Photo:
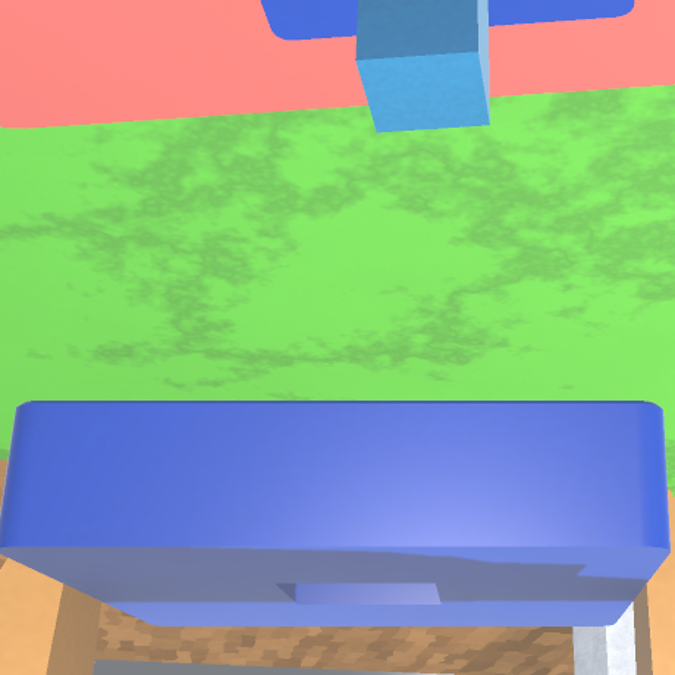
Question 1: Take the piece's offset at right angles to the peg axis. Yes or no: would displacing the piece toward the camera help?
Yes

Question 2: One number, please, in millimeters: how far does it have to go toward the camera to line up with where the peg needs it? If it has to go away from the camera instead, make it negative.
+2.4 mm

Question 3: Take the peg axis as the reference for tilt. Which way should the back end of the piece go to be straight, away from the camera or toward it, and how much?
Toward the camera, 7 degrees.

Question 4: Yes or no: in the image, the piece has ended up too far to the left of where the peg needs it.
Yes
